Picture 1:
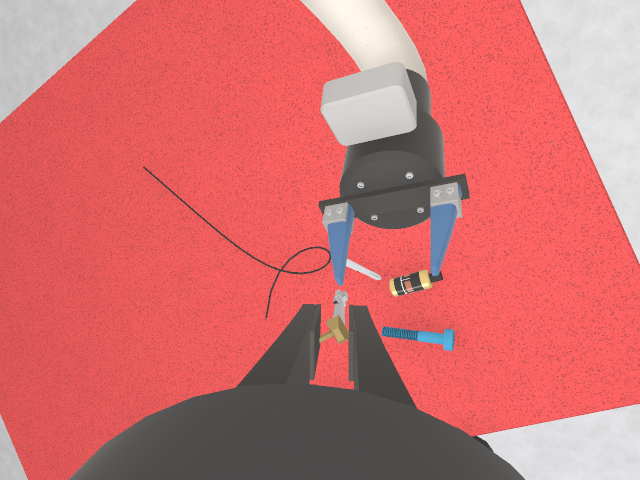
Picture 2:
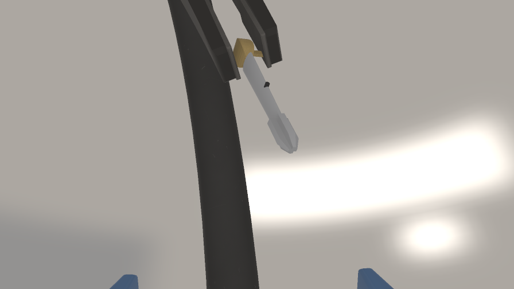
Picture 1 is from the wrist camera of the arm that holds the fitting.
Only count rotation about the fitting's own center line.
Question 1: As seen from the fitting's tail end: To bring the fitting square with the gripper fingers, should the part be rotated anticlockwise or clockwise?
Clockwise
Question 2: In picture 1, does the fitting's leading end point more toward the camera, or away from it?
Away
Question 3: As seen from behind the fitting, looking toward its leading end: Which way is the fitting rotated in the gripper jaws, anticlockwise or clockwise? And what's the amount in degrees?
30° anticlockwise
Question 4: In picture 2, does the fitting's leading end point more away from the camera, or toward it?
Toward
